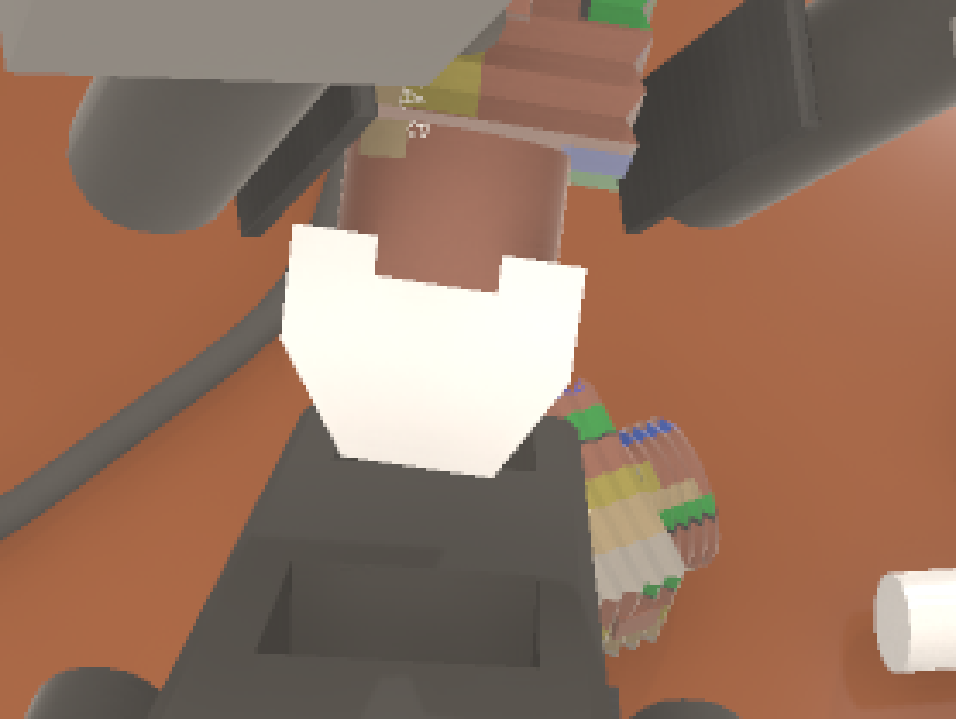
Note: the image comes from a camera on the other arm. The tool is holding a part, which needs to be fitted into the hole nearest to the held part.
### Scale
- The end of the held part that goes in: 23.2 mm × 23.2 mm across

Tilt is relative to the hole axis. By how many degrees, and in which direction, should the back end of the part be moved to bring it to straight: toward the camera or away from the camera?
10.8°, toward the camera
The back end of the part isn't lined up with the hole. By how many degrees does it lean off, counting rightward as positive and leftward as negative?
+5.2°
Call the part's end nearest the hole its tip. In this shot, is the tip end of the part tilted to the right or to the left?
It's tilted to the left.
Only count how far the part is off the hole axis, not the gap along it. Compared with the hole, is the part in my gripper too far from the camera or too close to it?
It's too far from the camera.
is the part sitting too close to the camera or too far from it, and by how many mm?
too far from the camera, 2 mm
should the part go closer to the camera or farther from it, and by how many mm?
closer to the camera, 2 mm
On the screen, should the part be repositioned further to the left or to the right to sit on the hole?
It should be repositioned further to the left.
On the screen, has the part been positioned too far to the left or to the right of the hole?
It has been positioned too far to the right.
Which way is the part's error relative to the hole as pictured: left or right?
Right
